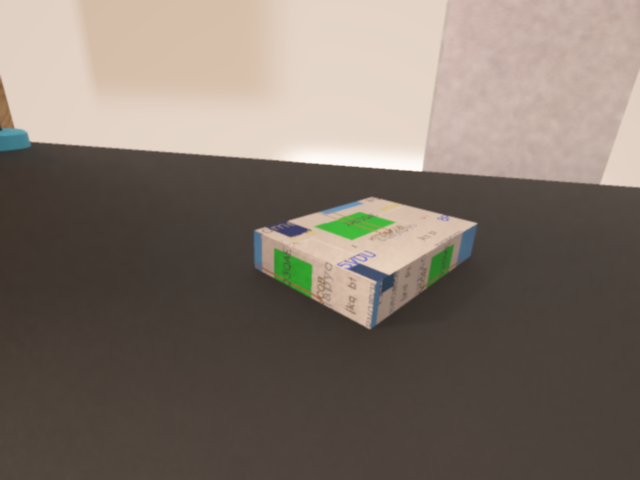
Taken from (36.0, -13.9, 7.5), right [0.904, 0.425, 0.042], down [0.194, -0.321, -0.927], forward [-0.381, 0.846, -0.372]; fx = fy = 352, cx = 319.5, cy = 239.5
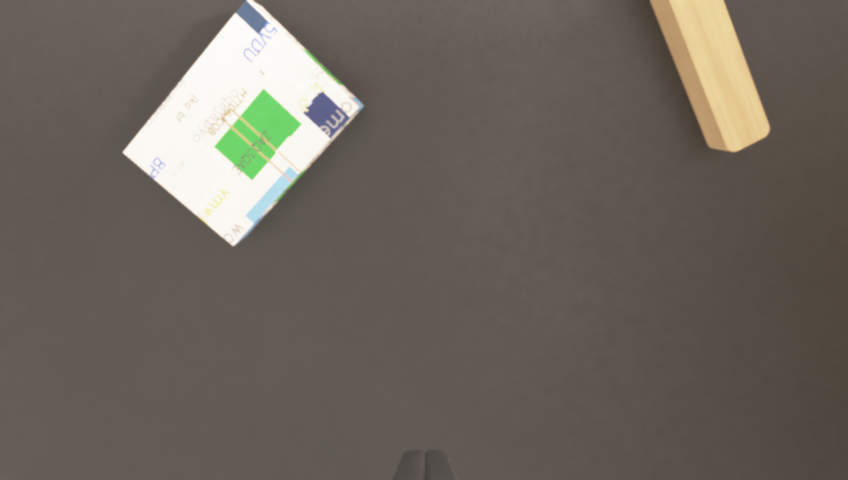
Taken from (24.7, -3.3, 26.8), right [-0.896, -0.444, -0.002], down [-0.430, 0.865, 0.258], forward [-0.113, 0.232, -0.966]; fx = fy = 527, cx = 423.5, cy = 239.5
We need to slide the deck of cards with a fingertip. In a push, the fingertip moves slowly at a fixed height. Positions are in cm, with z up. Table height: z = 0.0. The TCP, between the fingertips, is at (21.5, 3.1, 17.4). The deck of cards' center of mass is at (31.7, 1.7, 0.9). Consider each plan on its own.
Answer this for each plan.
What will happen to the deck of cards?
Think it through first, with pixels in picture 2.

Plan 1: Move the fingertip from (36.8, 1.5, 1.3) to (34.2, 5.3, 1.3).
Center of mass: (246, 128)
Path: (142, 74) to (168, 172)
Looking along the push, its line passes 4.1 cm right of the center of mass.
Pushing on the right turns it counterclockwise.
Answer: It slides, and turns counterclockwise by about 25° (seen from above).

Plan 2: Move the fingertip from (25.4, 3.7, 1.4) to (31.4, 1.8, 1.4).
Center of mass: (246, 128)
Path: (349, 224) to (249, 133)
The line of the push goes through the center of mass.
That leaves almost no lever to turn it.
Answer: It slides along with almost no turn.

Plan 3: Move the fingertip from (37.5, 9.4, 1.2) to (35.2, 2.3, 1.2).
Center of mass: (246, 128)
Path: (80, 217) to (170, 106)
Looking along the push, its line passes 3.2 cm left of the center of mass.
Pushing on the left turns it clockwise.
Answer: It slides, and turns clockwise by about 20° (seen from above).
